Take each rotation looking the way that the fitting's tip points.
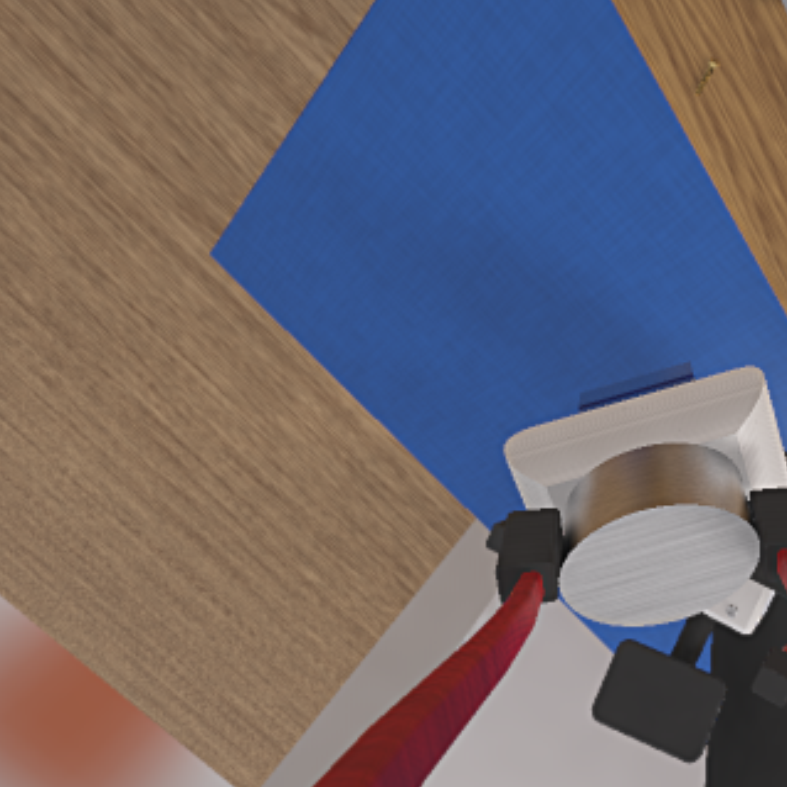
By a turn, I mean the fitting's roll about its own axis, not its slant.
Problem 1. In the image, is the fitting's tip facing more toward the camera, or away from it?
away
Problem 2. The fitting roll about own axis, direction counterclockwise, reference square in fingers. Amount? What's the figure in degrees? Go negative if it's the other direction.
+12
